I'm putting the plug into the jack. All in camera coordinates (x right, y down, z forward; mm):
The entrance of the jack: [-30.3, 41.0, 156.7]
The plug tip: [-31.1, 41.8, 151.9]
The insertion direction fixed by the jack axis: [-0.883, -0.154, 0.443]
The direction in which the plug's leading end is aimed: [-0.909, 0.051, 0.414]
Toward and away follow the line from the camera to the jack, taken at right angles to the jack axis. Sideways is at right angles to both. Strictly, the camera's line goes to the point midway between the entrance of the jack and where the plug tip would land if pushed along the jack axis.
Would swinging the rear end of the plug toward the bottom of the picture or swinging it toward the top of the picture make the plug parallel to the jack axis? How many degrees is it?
Down, 12°
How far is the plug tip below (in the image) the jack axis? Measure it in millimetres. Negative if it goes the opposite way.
2
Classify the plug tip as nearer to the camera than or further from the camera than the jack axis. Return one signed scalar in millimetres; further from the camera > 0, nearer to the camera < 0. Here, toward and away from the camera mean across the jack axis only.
-4
